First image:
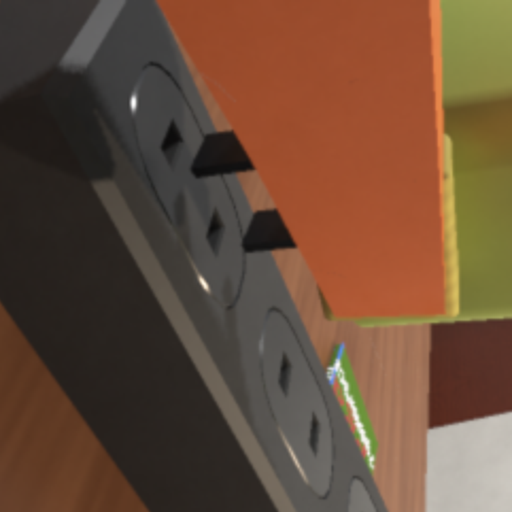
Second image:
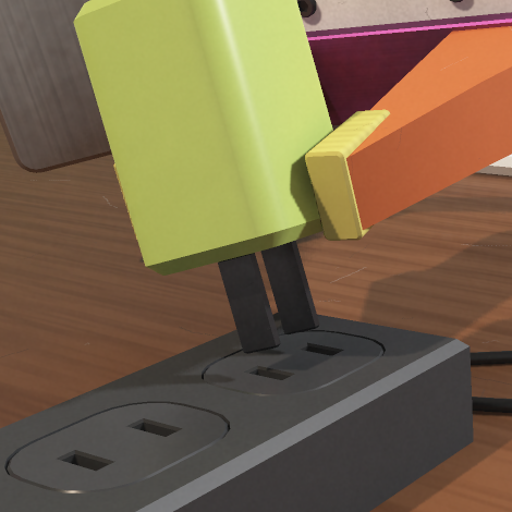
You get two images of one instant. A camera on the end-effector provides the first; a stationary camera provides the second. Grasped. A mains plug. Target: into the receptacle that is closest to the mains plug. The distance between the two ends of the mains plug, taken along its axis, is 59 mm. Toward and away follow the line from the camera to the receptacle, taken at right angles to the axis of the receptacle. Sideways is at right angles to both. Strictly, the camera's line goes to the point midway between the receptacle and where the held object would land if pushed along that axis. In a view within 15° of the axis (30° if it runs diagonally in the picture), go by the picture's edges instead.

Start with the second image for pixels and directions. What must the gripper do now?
Tilt the mains plug's rear end 11° right and 12° toward the camera, pivoting on its tip. Roll it 11° clockwise, as seen from its rear end. Move the mains plug 1.6 mm right. Then guide it straight in.
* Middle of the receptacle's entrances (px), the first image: (195, 190)
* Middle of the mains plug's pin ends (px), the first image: (224, 195)
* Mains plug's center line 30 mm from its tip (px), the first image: (437, 168)
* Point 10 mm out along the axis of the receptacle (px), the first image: (267, 171)
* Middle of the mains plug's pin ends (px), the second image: (283, 340)
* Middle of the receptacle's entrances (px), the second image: (295, 360)
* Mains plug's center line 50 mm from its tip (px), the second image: (197, 43)
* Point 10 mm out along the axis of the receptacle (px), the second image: (290, 302)
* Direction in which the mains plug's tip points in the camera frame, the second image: [0.27, 0.96, 0.07]
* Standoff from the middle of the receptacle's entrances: 3.7 mm
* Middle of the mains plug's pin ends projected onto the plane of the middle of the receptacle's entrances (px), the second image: (285, 361)
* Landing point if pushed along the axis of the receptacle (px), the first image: (197, 202)

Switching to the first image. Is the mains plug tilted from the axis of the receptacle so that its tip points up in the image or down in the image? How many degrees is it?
Up, 6°

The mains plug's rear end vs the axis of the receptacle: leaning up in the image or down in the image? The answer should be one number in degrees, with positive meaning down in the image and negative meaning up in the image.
6
